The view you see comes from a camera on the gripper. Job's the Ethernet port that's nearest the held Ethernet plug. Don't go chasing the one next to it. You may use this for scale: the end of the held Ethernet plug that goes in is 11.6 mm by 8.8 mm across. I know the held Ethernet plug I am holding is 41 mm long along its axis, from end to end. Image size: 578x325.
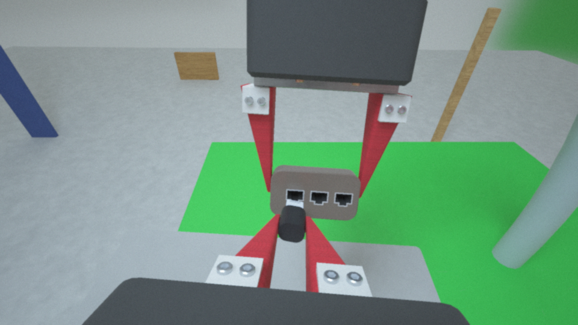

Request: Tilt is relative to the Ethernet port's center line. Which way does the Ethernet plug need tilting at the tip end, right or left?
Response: Left
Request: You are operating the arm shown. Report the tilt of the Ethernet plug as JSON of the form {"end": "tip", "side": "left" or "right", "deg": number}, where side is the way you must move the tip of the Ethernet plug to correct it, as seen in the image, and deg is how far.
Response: {"end": "tip", "side": "left", "deg": 2}
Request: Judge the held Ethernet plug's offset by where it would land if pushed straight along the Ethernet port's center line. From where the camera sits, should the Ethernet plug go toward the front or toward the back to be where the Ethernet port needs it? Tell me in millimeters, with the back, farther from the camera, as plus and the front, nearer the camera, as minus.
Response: -3.3 mm
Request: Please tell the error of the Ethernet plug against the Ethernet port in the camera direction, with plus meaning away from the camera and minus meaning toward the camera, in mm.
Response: +3.3 mm
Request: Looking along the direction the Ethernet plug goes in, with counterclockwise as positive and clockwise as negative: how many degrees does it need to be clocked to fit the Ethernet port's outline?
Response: 6°
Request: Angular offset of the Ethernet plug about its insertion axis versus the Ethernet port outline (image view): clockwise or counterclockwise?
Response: clockwise
